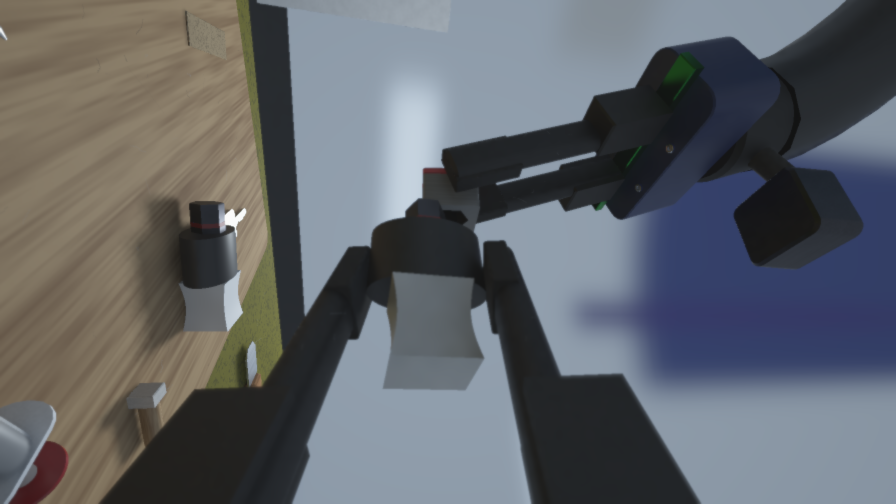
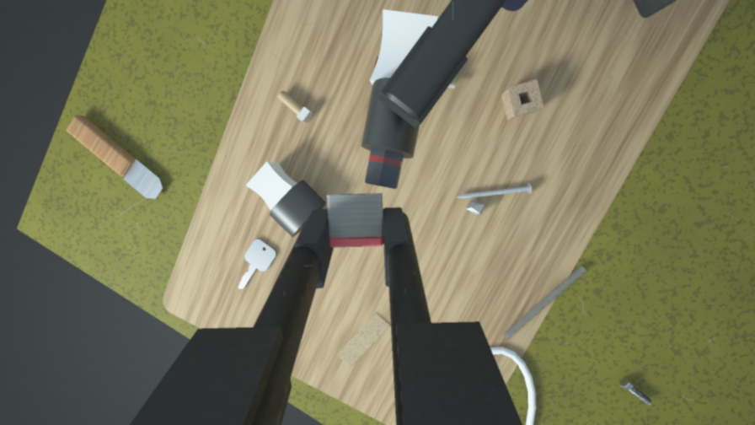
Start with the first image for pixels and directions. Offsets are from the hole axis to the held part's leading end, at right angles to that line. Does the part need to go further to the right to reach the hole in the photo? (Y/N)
Y
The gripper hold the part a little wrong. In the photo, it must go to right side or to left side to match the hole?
Right side
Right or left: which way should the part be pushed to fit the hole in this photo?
It should be pushed to the right.
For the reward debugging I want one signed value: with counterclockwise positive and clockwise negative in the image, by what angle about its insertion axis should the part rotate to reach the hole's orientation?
8°
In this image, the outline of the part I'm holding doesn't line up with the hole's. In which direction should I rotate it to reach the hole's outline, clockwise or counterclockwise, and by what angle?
Counterclockwise, 8°.
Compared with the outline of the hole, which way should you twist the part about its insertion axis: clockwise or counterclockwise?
Twist it counterclockwise.
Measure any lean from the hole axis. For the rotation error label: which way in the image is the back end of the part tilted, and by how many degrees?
Right, 2°
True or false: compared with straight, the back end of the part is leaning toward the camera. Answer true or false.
true
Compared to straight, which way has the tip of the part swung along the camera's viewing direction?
Away from the camera
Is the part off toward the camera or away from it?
toward
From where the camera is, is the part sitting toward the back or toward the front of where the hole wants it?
front
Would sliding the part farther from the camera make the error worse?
No
